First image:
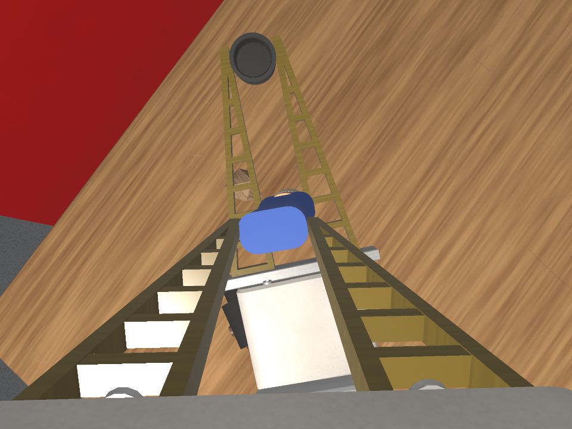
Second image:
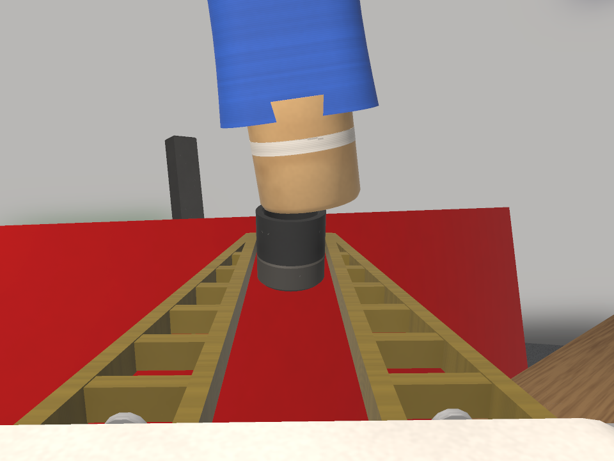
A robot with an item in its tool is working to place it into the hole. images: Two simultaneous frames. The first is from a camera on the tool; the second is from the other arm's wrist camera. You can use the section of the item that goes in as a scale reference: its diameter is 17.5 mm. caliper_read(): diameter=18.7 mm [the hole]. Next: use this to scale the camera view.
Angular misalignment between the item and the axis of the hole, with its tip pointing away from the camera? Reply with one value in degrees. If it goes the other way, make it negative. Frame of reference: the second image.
-4

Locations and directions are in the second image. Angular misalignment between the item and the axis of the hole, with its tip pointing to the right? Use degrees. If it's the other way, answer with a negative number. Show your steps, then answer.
Tip at [310, 199]
20 mm back along its center line: [294, 79]
If it were straight, that would be at [312, 79]
The difference has a component of 18.3 px to the left
At about 6.24 px/mm, that's 18.3 / 6.24 = 2.9 mm
Its tail end leans asin(2.9 / 20) = 8° that way, so its tip points to the right
Answer: 8

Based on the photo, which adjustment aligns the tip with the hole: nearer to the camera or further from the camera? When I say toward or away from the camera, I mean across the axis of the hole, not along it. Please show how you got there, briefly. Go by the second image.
Tip at [310, 199], hole at [290, 210]
Gap along the axis ≈ 27.1 mm
Pushed straight in, it lands at [308, 332]
Its miss has a component of 113.1 px nearer to the camera
Scale that way ≈ 1.53 px/mm
Offset = 113.1 / 1.53 = 73.9 mm
Answer: further
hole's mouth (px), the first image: [252, 57]
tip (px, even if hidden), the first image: [290, 206]
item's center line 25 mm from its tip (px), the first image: [283, 215]
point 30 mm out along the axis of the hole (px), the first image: [249, 49]
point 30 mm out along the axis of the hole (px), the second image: [291, 120]
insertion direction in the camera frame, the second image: [-0.01, 0.93, 0.37]
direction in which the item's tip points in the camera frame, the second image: [0.13, 0.94, 0.31]
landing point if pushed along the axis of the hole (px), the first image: [288, 196]
